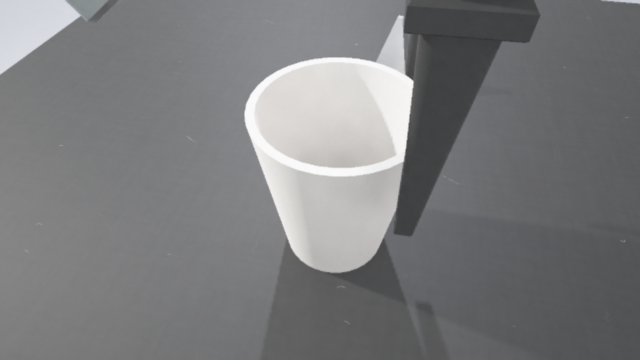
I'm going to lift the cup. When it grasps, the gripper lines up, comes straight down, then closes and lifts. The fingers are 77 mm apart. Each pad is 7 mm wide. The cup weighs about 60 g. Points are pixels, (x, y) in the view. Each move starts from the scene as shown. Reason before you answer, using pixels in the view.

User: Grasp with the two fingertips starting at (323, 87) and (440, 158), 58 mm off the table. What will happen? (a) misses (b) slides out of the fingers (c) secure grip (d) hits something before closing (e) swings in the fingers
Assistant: Way in: clear.
The fingers overlap it by 29 mm from their tips.
They meet a corner or a slope.
That's too steep for friction to hold.
Answer: b

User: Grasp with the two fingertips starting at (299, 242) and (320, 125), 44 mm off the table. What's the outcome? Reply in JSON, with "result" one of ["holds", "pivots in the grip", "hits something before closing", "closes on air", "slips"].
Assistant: Way in: clear.
The fingers overlap it by 43 mm from their tips.
Width at the pads: 71 mm
Once gripped, the pads press on it about 5° from head-on.
Weight: about 60 g
Center of mass: (336, 182), 12 mm horizontally from the middle of where it's gripped
The pads can hold that.
Answer: {"result": "holds"}
